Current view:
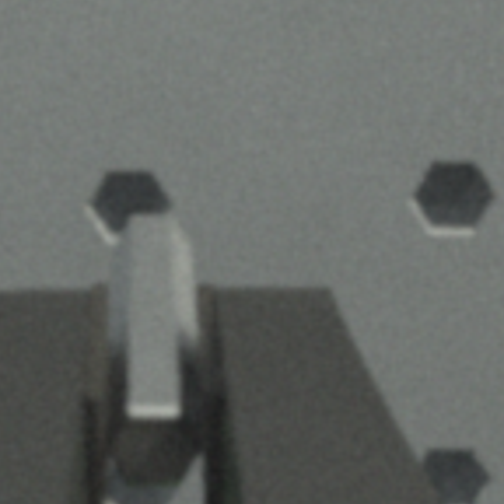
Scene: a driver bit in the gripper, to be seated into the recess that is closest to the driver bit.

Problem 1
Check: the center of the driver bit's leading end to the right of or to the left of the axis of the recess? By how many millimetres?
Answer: Right, 1.6 mm
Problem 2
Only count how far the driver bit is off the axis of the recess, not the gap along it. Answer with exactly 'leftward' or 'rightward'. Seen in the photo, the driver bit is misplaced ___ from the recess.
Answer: rightward
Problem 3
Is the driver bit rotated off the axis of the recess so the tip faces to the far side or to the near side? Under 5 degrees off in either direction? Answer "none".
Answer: none
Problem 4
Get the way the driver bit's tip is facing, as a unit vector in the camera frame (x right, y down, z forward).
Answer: [0.01, -0.26, 0.97]
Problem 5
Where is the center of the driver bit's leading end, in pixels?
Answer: (151, 246)
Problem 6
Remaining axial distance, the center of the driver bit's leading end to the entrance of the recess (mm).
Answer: 13.4 mm
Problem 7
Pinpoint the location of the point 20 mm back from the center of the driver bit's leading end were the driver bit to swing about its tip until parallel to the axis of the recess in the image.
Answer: (153, 366)
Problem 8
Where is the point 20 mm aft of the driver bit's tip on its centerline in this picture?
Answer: (153, 366)
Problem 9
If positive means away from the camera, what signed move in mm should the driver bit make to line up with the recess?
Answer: +1.8 mm
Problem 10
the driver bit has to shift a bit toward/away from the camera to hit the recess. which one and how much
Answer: away, 1.8 mm
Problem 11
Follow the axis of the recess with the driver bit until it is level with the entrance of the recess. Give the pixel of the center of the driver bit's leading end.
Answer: (151, 183)
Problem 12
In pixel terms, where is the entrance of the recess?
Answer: (129, 206)
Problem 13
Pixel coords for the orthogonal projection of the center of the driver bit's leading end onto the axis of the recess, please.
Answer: (128, 271)
